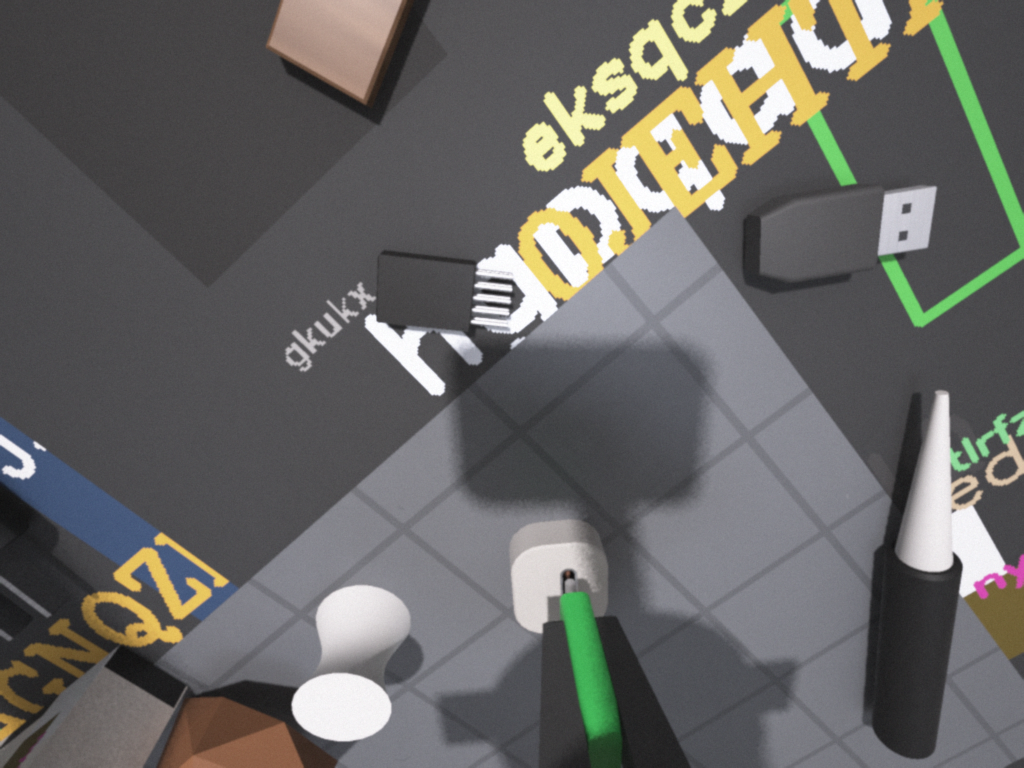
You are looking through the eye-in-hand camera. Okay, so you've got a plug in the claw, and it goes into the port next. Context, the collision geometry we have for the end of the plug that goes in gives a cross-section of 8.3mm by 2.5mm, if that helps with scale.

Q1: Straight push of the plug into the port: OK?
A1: Yes. It's lined up and straight, so guide it straight in.
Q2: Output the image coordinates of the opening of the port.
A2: (568, 584)
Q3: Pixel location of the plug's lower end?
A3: (570, 591)
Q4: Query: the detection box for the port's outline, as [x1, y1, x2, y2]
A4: [562, 570, 575, 598]
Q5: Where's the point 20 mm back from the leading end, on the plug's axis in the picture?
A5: (585, 661)
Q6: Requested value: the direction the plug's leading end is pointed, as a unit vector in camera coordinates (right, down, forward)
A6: [-0.06, -0.37, 0.93]
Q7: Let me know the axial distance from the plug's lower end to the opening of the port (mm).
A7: 2.4
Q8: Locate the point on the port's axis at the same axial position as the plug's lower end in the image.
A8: (570, 591)
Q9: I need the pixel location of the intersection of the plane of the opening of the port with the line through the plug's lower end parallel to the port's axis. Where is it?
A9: (568, 584)
